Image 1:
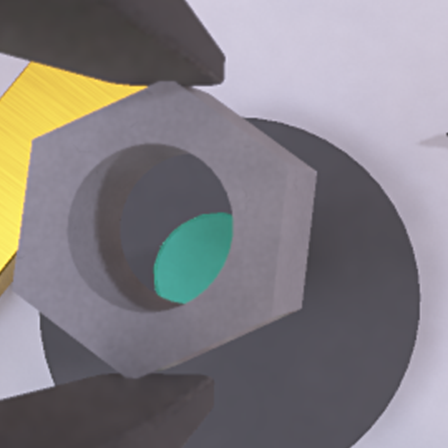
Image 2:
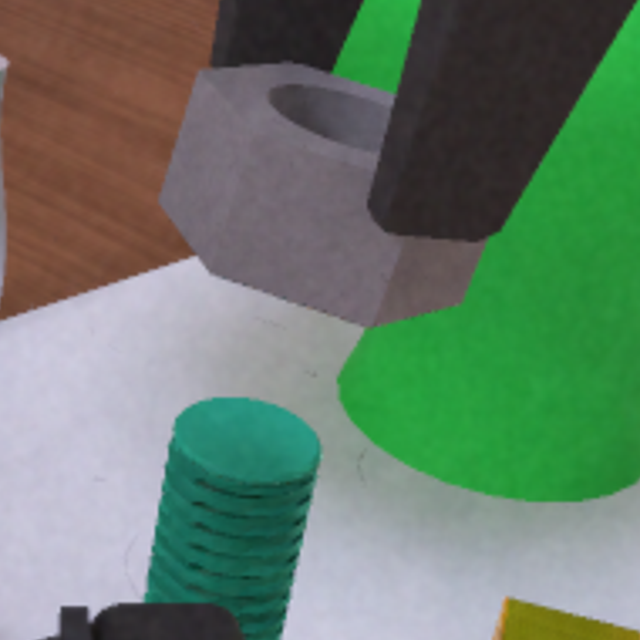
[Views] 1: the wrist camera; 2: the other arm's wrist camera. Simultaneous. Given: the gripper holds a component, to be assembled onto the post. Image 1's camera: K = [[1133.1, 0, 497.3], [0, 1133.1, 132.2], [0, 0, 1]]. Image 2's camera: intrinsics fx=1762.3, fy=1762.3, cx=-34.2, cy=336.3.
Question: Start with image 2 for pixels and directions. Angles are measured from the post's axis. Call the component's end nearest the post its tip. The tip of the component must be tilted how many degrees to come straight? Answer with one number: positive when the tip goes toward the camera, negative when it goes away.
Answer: -5.4°

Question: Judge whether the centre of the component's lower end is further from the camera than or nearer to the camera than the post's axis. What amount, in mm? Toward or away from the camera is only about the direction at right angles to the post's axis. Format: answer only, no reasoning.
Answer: Nearer, 6 mm

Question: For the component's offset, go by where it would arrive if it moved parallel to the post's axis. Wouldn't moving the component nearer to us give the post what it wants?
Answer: No

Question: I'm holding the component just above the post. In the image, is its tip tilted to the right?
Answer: No

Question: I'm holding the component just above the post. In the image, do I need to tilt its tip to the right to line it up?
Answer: Yes

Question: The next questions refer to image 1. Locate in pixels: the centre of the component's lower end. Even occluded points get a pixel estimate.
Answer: (193, 228)

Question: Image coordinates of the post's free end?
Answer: (214, 273)

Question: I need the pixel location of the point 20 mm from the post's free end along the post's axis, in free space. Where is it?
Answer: (196, 276)

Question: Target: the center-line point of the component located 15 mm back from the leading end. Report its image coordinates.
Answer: (155, 227)

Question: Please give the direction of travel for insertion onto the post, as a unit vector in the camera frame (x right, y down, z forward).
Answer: [-0.12, 0.10, 0.99]

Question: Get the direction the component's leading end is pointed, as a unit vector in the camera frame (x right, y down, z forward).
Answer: [0.05, 0.09, 1.00]

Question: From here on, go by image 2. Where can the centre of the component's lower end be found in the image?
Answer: (306, 254)

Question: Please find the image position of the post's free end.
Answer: (247, 434)

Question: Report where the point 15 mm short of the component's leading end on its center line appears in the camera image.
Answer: (348, 136)

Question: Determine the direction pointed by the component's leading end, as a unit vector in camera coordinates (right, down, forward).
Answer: [-0.23, 0.87, 0.44]

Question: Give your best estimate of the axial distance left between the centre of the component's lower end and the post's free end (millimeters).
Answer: 30 mm

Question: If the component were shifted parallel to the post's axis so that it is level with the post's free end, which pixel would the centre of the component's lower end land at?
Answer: (264, 465)

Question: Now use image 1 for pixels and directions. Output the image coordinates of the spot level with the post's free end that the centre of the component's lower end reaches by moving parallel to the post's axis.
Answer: (221, 230)
